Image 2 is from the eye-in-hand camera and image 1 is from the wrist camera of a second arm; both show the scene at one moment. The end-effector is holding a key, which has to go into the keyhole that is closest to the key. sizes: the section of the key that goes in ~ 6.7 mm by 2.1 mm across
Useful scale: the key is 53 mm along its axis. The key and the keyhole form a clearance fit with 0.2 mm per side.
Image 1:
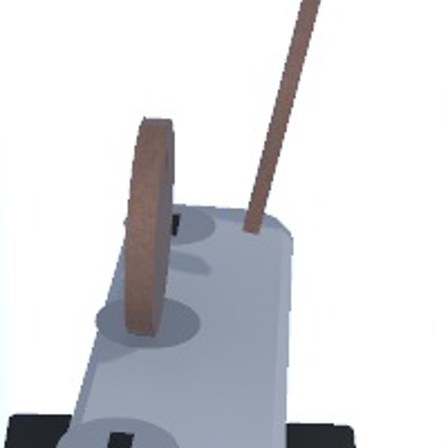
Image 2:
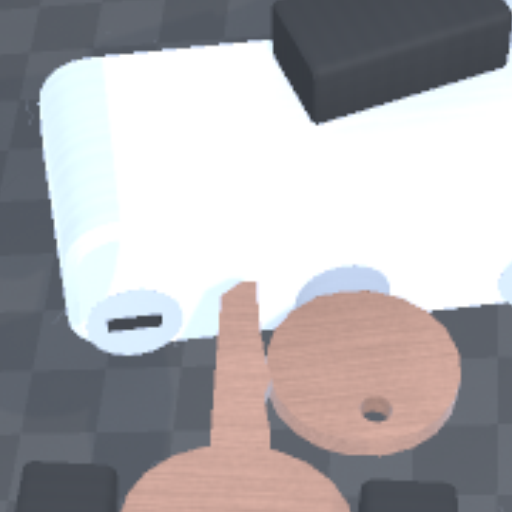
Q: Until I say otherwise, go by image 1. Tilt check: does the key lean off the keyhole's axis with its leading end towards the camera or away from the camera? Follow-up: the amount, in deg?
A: towards, 12 deg
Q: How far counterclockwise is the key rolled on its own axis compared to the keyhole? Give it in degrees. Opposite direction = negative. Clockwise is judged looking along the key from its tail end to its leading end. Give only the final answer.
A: -1
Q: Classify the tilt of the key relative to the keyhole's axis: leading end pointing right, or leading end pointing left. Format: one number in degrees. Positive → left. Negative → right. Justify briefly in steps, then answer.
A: Leading end at x=250, y=231
20 mm back along its center line: x=292, y=70
If it were straight, that would be at x=263, y=73
The difference has a component of 30.7 px right
At about 8.51 px/mm, that's 30.7 / 8.51 = 3.6 mm
Its tail end leans asin(3.6 / 20) = 10° that way, so its leading end points left
Answer: 10
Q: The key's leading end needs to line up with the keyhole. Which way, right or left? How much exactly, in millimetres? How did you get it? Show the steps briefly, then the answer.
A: Leading end at x=250, y=231, keyhole at x=169, y=224
Gap along the axis ≈ 6.2 mm
Pushed straight in, it lands at x=247, y=276
Its miss has a component of 80.1 px right
Scale that way ≈ 7.56 px/mm
Offset = 80.1 / 7.56 = 10.6 mm
Answer: left, 10.6 mm
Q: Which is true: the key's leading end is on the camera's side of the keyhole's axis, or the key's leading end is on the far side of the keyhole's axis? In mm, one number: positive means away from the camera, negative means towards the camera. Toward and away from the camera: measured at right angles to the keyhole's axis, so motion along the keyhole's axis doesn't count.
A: -14.0
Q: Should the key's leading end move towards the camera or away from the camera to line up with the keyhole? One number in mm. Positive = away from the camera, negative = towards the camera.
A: 14.0
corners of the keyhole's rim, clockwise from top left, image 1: x=163, y=212, x=181, y=214, x=176, y=236, x=158, y=234
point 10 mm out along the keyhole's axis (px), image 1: x=172, y=155
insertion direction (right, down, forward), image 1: [-0.04, 0.82, 0.57]
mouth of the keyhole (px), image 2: x=134, y=322
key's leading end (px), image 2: x=249, y=288
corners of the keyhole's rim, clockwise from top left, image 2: x=107, y=319, x=162, y=313, x=162, y=325, x=107, y=332
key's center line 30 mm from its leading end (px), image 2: x=240, y=460
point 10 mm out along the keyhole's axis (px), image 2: x=145, y=383
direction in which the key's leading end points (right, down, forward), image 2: [0.05, -0.71, 0.71]
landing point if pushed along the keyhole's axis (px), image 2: x=240, y=250
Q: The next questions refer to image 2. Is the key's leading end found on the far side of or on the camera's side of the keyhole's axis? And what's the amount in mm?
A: camera's side, 9.3 mm
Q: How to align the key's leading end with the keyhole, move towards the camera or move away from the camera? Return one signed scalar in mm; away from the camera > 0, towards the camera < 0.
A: 9.3
